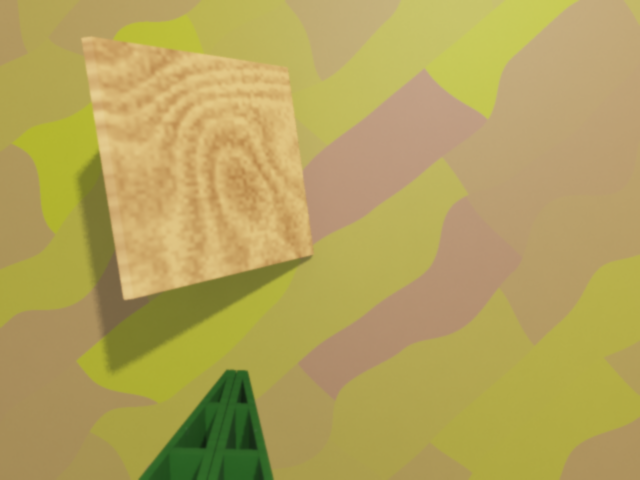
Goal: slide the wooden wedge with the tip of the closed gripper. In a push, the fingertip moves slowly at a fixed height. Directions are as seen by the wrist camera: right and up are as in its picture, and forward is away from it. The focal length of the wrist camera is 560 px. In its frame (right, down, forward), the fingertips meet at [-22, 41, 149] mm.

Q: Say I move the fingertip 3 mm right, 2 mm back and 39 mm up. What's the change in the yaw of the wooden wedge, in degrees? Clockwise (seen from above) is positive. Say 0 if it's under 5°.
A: -10

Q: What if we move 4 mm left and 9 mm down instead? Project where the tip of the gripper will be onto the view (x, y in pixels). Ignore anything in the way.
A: [224, 429]

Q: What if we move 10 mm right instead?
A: [275, 396]
